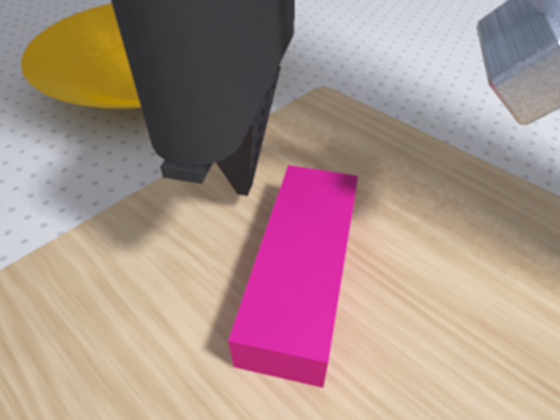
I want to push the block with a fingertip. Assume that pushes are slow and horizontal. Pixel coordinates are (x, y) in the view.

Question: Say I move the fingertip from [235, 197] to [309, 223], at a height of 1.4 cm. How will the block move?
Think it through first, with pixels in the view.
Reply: In the view, it goes mostly right.
The center of mass is at [303, 260].
The push's line passes above the center of mass.
Pushing right, above the center of mass, turns it clockwise.
Answer: It slides, and turns clockwise by about 20° (seen from above).
